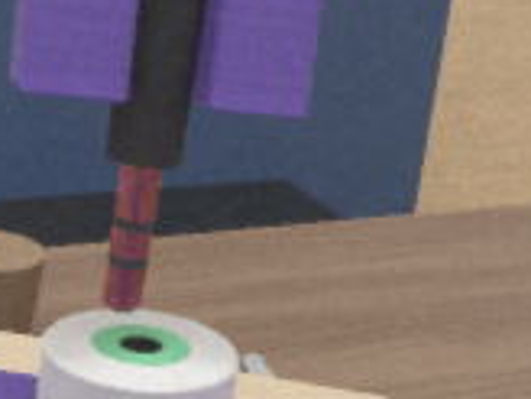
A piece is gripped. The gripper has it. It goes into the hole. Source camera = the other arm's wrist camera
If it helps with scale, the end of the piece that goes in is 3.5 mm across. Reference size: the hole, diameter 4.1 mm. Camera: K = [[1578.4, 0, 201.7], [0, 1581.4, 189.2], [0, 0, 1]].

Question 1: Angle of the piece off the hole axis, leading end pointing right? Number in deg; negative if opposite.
-1.9
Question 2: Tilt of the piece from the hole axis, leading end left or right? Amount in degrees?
1.9° left
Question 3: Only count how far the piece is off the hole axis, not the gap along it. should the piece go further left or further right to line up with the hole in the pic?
further right
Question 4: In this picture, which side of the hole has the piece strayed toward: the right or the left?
It has strayed toward the left.
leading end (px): (121, 307)
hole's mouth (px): (141, 345)
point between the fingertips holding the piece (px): (157, 98)
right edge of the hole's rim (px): (163, 347)
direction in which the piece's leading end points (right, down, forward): [-0.15, 0.95, 0.28]
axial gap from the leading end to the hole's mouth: 4 mm
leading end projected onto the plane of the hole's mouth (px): (116, 346)
